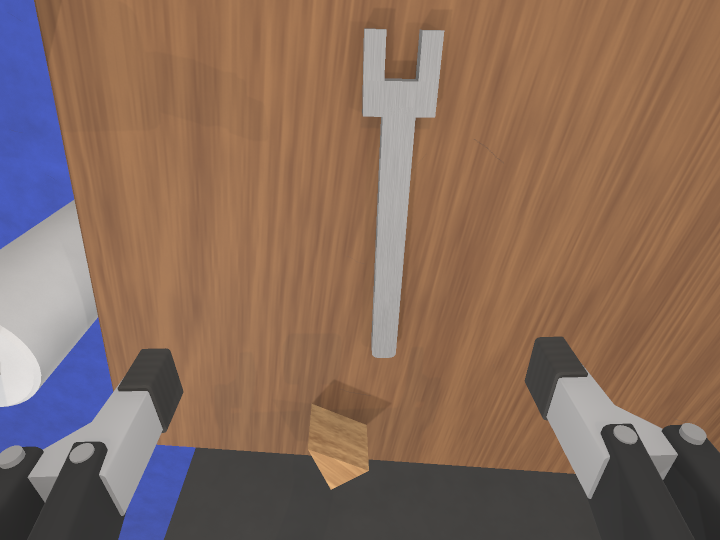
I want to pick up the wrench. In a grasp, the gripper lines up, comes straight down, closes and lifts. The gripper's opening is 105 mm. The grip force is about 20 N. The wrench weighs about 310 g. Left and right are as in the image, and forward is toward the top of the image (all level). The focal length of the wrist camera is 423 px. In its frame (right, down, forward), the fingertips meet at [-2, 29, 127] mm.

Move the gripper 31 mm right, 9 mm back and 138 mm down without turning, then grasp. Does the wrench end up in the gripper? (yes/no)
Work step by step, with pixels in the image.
Open fingertips: [313, 212] and [491, 208]
Their height above the table: 6 mm
Way in: clear.
The fingers overlap it by 4 mm from their tips.
Width at the pads: 17 mm
Once gripped, the pads press on it head-on.
Weight: about 310 g
Center of mass: [392, 209], 1 mm horizontally from the middle of where it's gripped
The pads can hold that.
Answer: yes

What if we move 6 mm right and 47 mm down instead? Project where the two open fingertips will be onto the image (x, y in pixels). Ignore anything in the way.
[233, 285] and [500, 278]

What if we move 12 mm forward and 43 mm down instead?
[209, 262] and [493, 255]

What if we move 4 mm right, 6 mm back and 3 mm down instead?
[197, 379] and [533, 369]

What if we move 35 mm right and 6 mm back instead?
[297, 382] and [635, 372]

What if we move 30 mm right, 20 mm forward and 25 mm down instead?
[282, 268] and [601, 259]

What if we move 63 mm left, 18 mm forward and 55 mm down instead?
[49, 235] and [324, 229]

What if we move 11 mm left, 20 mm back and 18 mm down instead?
[175, 376] and [468, 367]

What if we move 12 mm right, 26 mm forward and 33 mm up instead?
[155, 392] and [672, 375]
